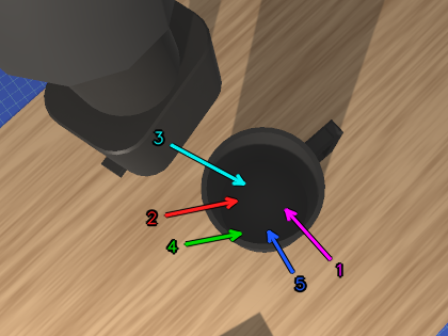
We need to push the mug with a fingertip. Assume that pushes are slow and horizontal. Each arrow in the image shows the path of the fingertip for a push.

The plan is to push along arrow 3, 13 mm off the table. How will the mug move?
It slides along with almost no turn.
